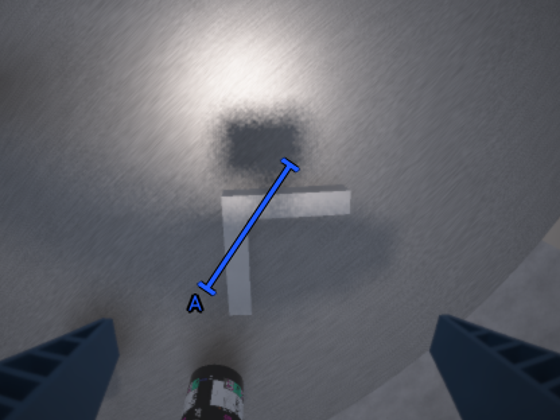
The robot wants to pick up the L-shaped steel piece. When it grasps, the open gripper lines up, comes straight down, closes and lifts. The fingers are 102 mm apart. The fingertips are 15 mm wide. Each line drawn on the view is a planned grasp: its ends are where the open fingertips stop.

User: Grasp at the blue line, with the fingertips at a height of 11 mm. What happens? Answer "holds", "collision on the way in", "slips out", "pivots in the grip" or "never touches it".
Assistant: slips out
